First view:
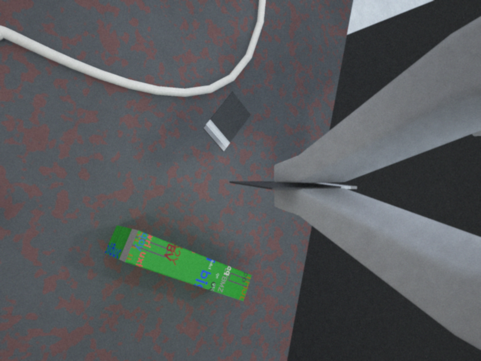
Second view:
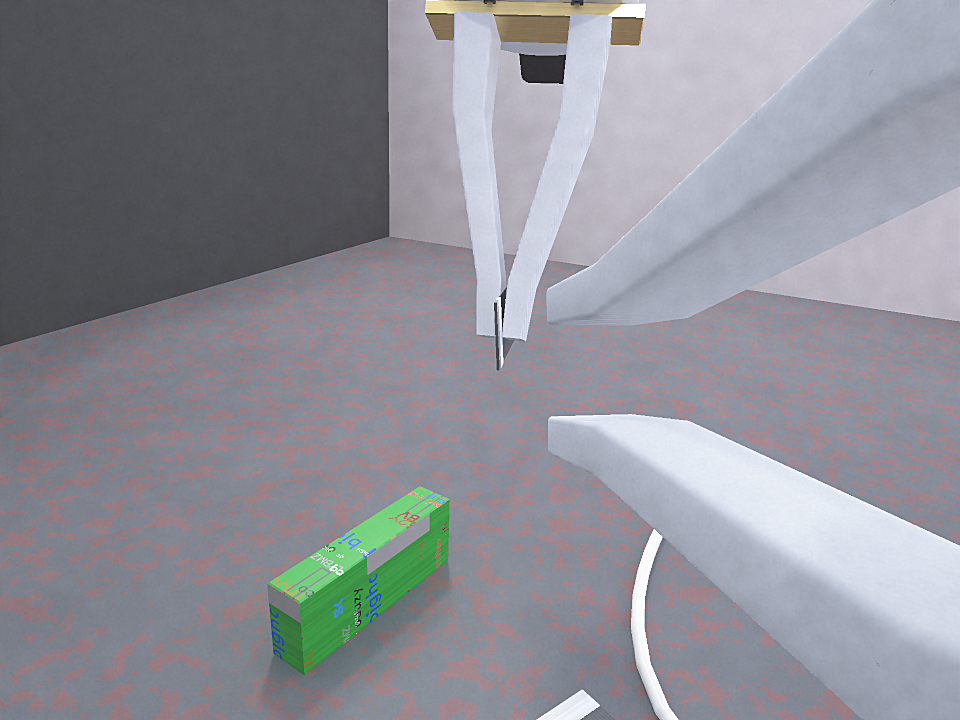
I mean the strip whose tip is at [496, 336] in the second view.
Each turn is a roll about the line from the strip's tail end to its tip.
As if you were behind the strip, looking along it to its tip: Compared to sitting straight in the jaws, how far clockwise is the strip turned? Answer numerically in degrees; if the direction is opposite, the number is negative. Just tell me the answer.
+5.8

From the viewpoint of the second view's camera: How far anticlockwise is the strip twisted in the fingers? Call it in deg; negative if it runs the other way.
+5.8

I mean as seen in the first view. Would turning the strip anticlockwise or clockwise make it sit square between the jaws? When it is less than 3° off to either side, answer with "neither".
Anticlockwise
